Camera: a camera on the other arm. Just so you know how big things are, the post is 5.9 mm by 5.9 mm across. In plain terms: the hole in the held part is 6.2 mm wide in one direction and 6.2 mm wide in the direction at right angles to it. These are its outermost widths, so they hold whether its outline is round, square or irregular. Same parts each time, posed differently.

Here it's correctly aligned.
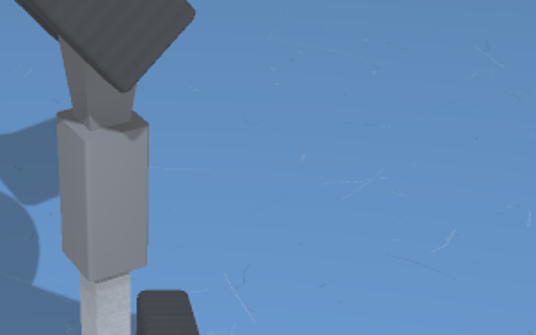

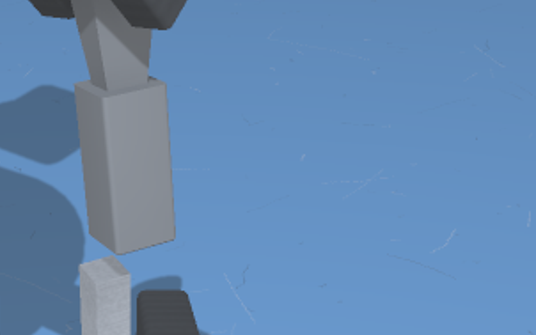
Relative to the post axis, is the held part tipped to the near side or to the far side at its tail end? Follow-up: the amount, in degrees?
9.6 degrees to the far side

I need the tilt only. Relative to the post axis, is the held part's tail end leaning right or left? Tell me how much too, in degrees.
4.2 degrees left

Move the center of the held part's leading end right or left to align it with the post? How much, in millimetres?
4.2 mm left

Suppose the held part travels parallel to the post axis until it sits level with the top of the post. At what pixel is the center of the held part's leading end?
(132, 270)

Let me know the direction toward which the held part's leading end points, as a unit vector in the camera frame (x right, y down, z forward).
[0.10, 0.89, 0.45]

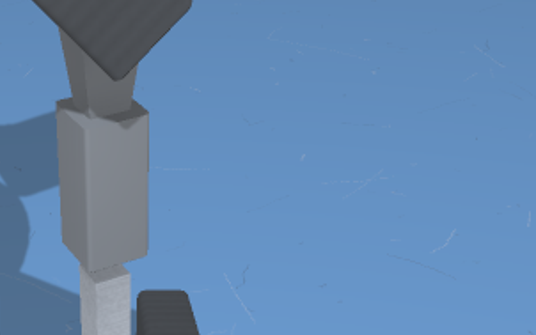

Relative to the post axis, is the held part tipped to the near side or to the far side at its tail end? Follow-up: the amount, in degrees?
0.2 degrees to the near side

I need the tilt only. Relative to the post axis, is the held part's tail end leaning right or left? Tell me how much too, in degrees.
0.0 degrees

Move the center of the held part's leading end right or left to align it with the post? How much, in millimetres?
0.0 mm

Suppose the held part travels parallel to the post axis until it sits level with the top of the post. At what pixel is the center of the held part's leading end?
(104, 269)

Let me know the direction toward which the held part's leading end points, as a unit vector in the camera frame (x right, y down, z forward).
[0.04, 0.80, 0.60]

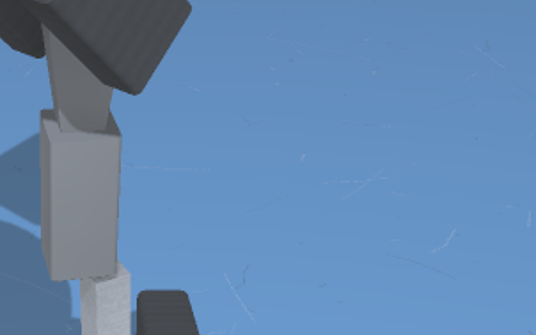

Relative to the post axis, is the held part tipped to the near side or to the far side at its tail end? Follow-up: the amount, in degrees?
1.0 degrees to the near side

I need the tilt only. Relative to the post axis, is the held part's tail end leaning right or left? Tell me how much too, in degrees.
2.3 degrees right

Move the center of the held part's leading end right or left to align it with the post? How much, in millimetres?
4.0 mm right

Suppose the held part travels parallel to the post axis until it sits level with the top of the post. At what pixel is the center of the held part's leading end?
(78, 268)

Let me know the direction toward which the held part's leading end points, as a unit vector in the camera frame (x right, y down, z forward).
[0.00, 0.79, 0.61]

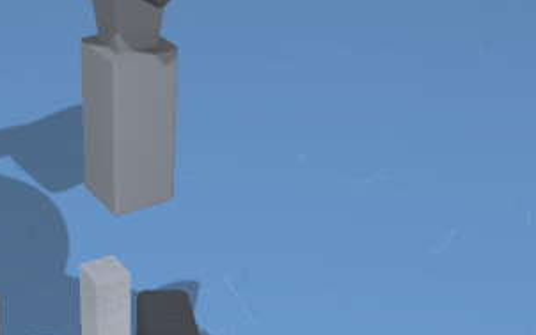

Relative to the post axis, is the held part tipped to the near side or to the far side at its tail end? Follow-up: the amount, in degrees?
0.0 degrees

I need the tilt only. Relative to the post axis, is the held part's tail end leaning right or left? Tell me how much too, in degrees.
0.0 degrees

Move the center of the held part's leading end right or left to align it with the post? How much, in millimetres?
3.7 mm left

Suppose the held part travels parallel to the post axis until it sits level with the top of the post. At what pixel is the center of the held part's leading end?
(128, 260)

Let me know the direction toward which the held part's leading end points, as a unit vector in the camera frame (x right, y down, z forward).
[0.04, 0.80, 0.59]

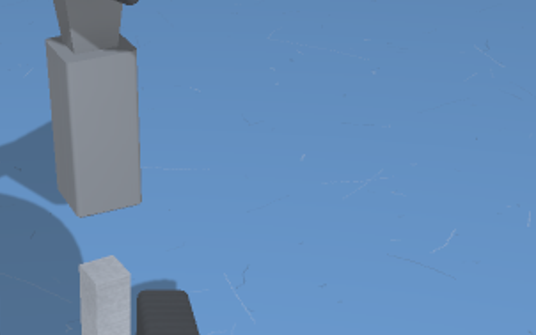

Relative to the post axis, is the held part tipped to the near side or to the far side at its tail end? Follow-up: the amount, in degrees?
1.8 degrees to the far side

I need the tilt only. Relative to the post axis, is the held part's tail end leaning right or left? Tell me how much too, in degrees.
2.0 degrees left

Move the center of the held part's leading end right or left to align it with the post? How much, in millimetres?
0.6 mm right

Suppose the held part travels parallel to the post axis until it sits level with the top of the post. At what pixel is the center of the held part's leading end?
(100, 264)

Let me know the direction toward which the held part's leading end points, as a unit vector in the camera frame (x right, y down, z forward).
[0.07, 0.82, 0.57]

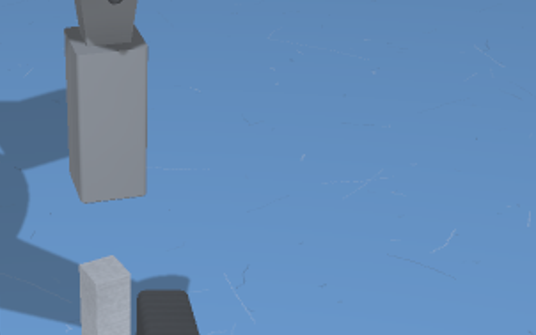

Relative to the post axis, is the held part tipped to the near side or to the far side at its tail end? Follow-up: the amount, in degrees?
0.0 degrees

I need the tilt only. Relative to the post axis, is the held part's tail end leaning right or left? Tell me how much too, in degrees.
0.0 degrees

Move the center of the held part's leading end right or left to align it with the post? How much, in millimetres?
0.6 mm left

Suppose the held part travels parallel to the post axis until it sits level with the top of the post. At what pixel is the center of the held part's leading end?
(108, 245)

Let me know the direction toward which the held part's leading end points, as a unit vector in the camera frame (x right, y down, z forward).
[0.04, 0.80, 0.59]
